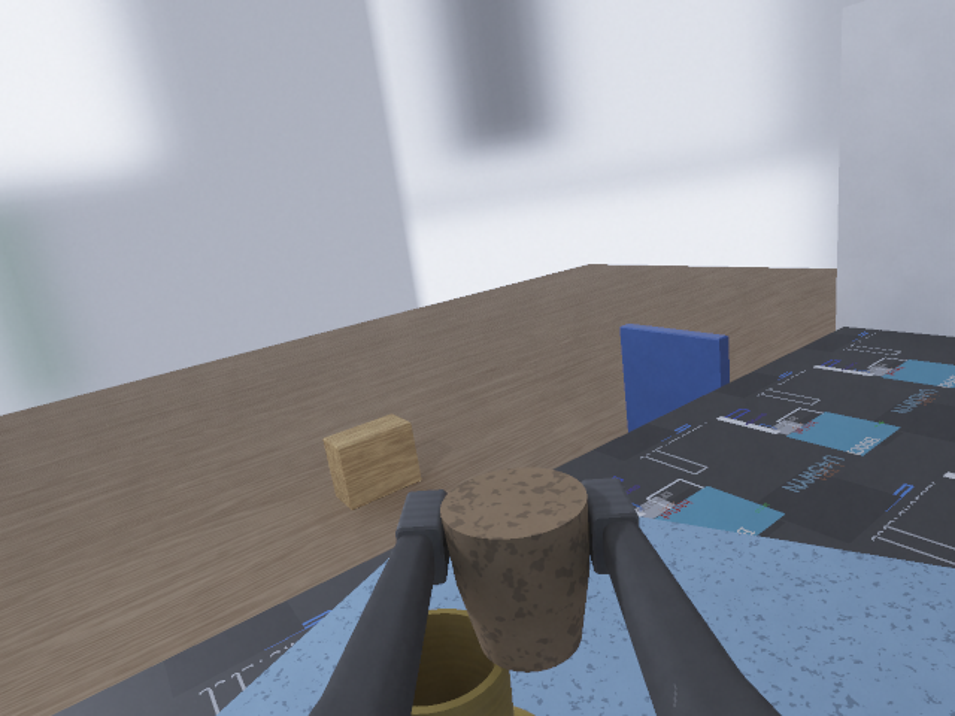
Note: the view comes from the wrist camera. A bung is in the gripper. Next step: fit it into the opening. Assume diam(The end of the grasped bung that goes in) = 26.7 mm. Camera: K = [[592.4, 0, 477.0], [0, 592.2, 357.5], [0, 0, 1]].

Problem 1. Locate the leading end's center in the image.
[530, 633]
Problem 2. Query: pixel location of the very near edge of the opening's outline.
[430, 705]
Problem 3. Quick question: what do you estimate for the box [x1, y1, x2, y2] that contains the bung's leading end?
[480, 600, 581, 672]
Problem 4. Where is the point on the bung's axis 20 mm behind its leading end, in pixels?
[519, 546]
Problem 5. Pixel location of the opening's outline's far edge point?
[432, 614]
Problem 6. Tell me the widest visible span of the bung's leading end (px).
102
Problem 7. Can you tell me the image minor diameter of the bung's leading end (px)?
71
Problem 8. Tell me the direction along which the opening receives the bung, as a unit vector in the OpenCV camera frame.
[0.10, 0.98, 0.19]
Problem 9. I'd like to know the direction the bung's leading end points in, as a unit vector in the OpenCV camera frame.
[0.13, 0.96, 0.23]
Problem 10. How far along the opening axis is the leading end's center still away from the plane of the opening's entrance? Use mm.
2.1 mm
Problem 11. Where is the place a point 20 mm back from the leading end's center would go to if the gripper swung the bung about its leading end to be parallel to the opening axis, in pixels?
[522, 543]
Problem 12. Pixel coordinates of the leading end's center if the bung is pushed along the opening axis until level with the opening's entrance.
[531, 642]
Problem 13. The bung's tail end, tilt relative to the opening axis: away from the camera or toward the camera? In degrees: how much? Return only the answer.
3 deg toward
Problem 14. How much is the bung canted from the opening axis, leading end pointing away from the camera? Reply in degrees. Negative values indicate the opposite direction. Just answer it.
3
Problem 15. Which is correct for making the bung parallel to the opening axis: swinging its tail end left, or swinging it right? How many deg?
2 deg right
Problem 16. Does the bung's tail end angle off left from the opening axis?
yes
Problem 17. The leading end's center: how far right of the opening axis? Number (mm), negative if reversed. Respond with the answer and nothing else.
20.6
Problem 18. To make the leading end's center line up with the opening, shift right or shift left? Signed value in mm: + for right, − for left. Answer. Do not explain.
-20.6
